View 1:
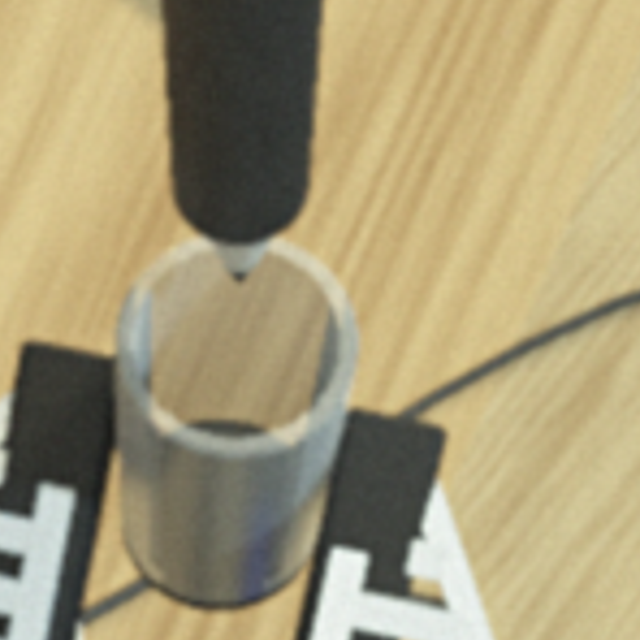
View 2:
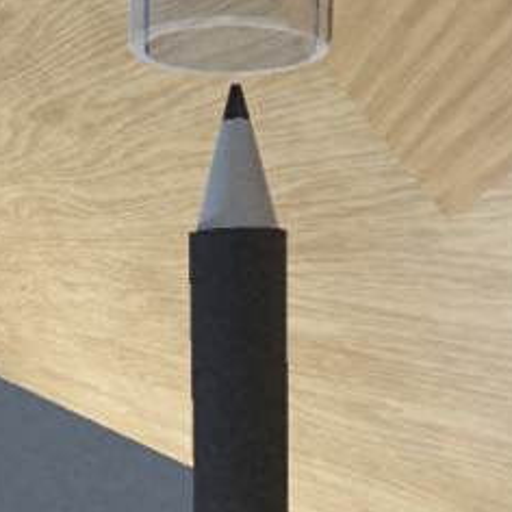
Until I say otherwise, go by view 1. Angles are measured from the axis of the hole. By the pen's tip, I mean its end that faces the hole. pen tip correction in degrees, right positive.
-2
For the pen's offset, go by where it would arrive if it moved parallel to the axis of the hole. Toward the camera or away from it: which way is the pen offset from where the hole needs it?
Away
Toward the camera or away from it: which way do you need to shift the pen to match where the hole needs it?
Toward
